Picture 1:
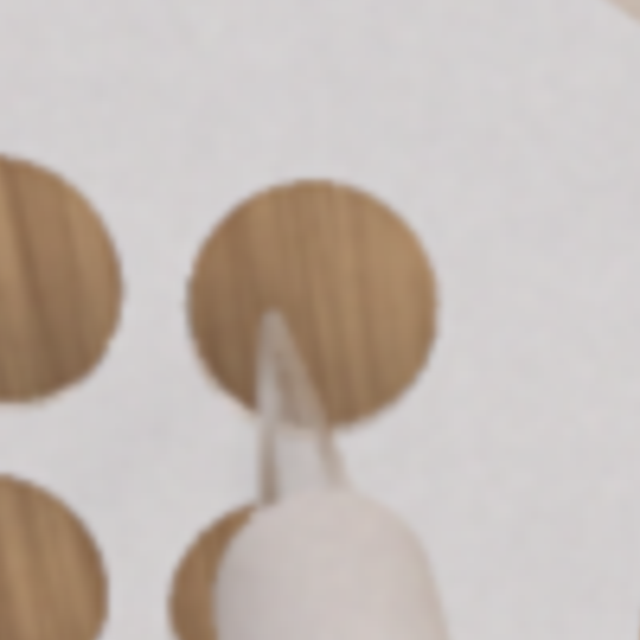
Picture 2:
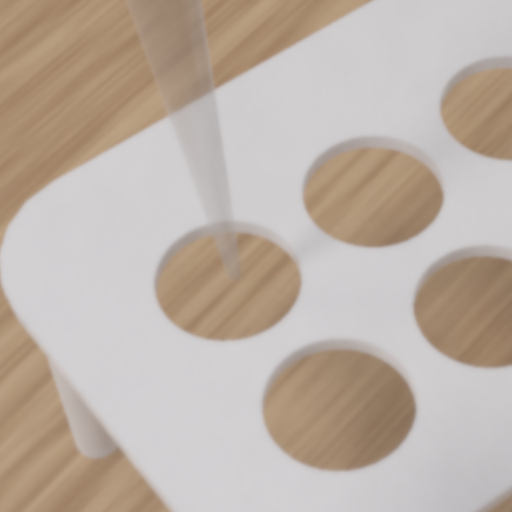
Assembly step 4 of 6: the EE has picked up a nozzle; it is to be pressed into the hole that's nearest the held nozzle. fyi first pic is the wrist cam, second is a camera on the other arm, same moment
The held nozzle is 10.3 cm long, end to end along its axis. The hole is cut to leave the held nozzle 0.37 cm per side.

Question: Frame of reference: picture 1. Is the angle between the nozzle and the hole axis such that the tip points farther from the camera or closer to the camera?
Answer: farther
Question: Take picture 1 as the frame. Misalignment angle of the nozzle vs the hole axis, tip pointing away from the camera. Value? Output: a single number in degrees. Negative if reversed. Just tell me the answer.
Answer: 2
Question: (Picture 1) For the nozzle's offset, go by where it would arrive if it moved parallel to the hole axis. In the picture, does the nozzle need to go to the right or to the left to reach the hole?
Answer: It needs to go to the right.
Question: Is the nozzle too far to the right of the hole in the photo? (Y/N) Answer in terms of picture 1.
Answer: N
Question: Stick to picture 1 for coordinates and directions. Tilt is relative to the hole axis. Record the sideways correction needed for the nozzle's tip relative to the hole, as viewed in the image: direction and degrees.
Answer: Right, 8°
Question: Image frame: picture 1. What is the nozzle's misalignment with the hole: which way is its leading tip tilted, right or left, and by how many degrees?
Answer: Left, 8 degrees
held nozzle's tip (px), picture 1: (272, 322)
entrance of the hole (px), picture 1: (311, 313)
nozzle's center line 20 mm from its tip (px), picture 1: (298, 460)
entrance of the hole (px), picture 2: (228, 279)
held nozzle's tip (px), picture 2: (234, 275)
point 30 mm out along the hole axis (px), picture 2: (194, 41)
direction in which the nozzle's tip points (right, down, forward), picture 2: [0.11, 0.62, 0.78]
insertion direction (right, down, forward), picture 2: [0.02, 0.53, 0.85]
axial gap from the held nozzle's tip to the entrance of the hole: 2.8 mm
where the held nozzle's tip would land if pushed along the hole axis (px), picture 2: (237, 293)
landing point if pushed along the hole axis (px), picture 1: (277, 305)
